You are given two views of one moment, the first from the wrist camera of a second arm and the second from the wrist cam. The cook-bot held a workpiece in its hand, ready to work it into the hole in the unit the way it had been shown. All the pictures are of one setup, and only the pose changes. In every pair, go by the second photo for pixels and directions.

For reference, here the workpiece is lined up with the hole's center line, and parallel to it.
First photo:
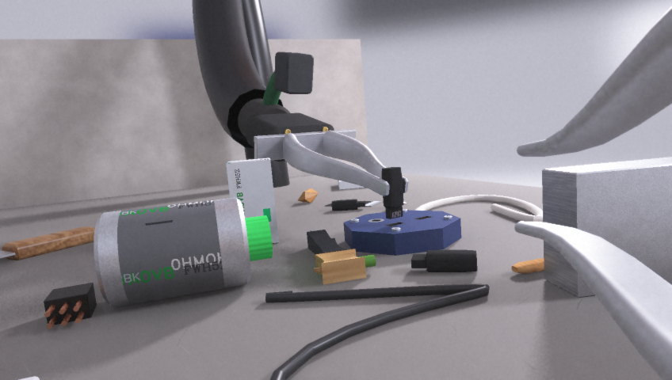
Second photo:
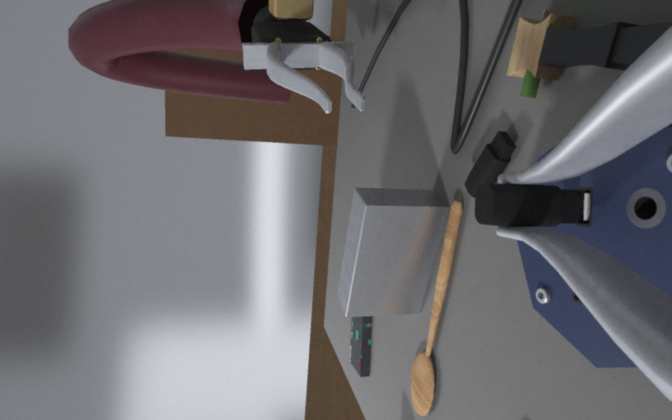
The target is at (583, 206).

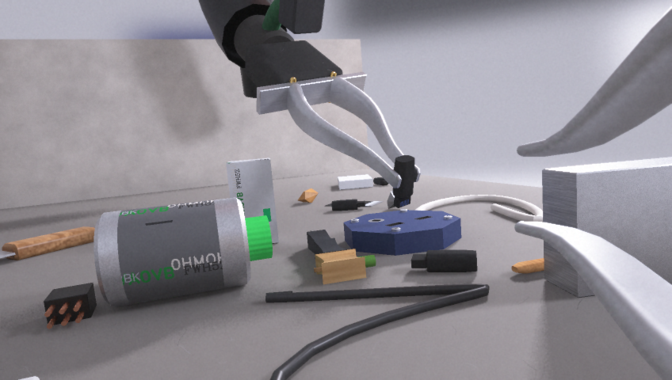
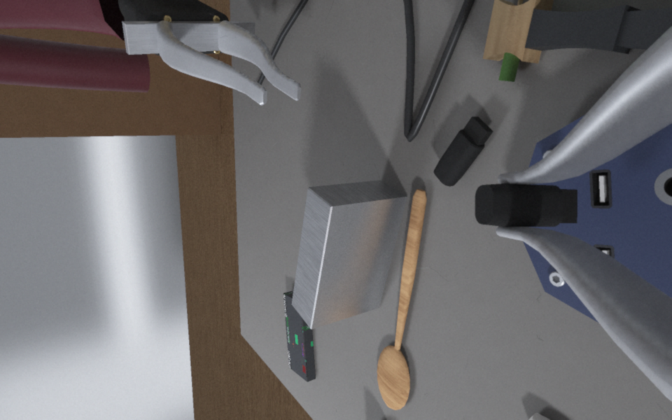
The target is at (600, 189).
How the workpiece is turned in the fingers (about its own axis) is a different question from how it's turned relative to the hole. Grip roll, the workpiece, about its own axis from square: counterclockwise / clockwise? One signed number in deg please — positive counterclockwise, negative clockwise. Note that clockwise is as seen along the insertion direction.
+2
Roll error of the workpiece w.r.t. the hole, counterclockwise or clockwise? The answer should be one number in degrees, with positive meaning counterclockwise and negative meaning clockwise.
+2
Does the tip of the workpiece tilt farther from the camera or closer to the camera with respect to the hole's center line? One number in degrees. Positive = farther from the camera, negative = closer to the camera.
-17
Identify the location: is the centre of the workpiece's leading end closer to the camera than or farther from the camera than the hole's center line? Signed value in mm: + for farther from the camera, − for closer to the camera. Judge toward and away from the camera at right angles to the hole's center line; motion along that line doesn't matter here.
+3.7
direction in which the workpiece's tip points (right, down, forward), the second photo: [0.97, 0.02, 0.26]

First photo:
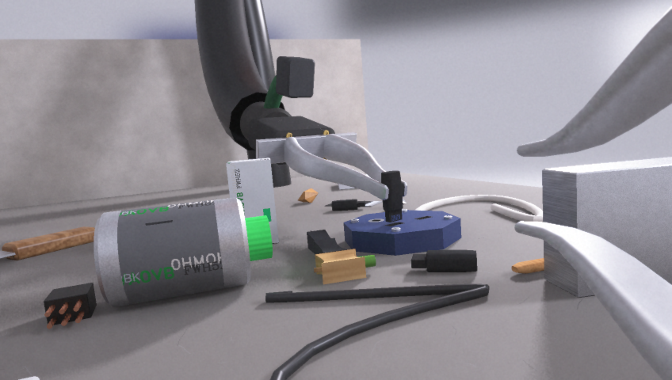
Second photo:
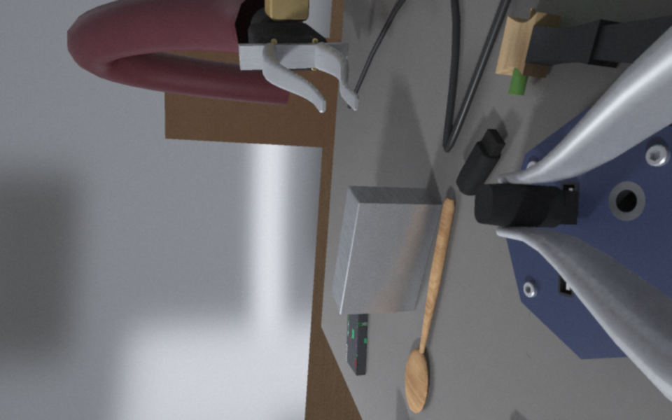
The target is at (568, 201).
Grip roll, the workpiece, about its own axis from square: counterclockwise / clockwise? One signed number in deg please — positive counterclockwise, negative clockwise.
0
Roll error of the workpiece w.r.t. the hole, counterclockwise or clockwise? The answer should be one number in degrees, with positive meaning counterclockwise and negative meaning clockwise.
0
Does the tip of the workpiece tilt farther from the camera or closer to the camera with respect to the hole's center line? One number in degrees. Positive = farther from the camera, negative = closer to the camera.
-1
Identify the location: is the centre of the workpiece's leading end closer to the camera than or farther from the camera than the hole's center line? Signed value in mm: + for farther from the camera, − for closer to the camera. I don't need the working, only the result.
-3.4
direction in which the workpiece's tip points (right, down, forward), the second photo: [0.97, 0.03, 0.25]

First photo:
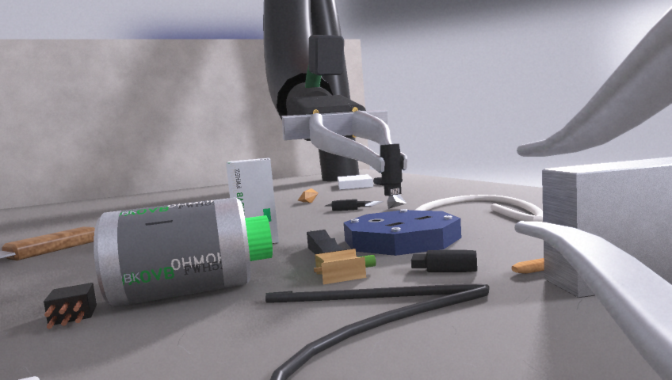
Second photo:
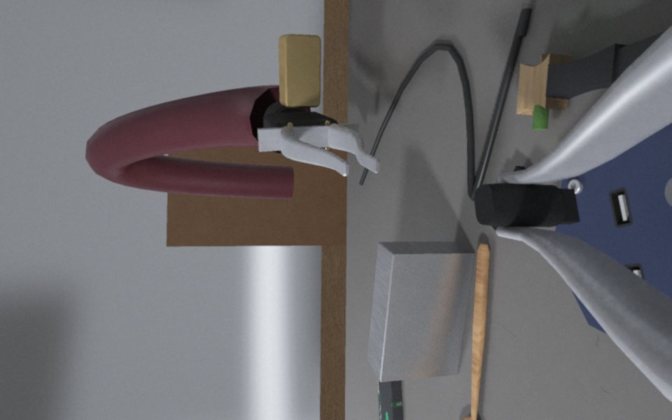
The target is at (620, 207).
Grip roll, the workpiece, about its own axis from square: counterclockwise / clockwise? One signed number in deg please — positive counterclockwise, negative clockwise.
+15
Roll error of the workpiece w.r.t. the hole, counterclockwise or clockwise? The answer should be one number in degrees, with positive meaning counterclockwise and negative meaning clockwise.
0
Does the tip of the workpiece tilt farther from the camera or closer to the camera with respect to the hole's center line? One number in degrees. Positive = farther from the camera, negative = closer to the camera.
0
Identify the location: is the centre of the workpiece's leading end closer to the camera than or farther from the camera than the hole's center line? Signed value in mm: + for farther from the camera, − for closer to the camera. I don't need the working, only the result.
+0.1
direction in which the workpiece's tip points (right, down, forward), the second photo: [0.97, 0.02, 0.26]

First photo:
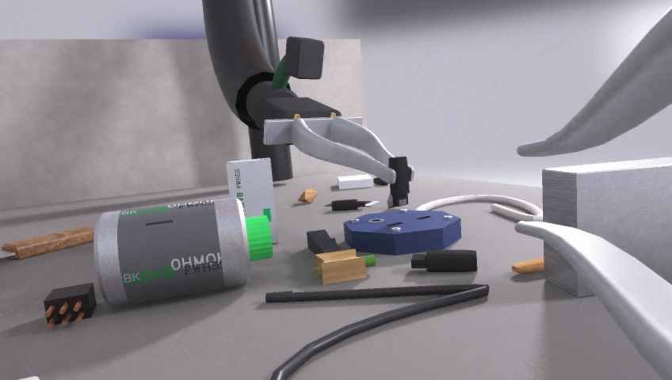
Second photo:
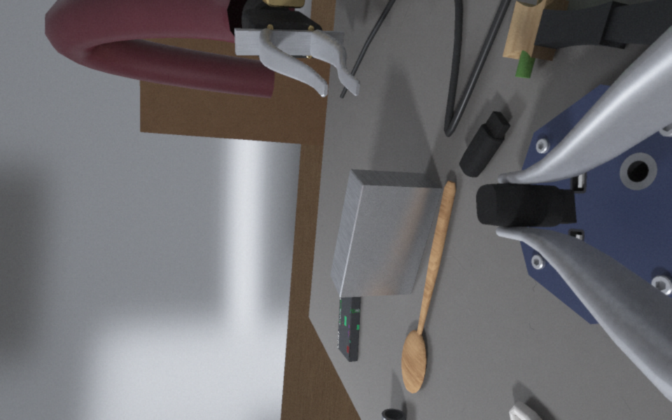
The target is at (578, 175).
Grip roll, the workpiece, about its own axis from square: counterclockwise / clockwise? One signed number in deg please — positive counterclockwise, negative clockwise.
+8
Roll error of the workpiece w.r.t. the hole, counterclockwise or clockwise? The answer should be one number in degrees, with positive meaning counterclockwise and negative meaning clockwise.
+8
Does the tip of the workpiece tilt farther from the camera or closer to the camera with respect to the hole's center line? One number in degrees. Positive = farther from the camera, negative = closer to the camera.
0
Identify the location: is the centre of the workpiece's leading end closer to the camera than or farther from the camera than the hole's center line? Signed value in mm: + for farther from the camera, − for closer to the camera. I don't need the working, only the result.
-6.8
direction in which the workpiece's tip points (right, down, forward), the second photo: [0.95, 0.02, 0.31]

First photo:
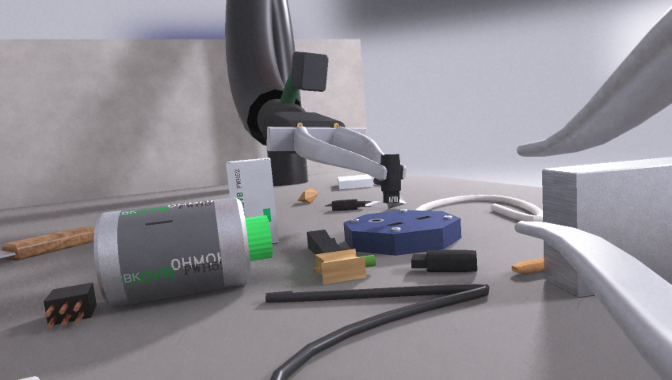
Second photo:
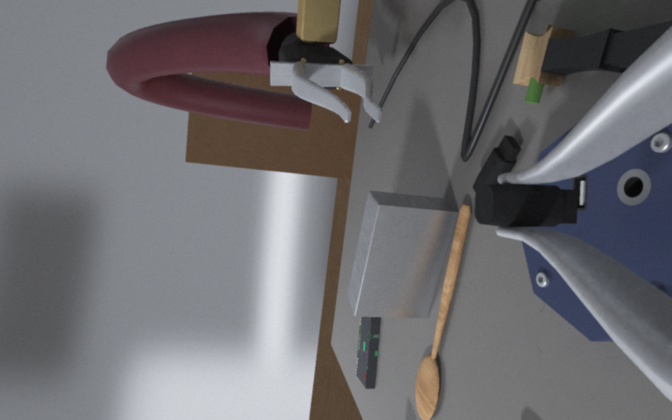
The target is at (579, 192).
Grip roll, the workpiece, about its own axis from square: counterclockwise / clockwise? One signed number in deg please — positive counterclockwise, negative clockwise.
0
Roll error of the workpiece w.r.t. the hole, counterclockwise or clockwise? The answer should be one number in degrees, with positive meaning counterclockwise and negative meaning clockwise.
-4
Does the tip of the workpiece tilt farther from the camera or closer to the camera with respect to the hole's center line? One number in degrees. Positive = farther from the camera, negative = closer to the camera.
+2
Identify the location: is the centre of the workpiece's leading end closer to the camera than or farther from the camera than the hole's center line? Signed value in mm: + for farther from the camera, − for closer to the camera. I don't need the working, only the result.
-10.8
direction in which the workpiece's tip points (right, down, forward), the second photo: [0.97, 0.02, 0.26]
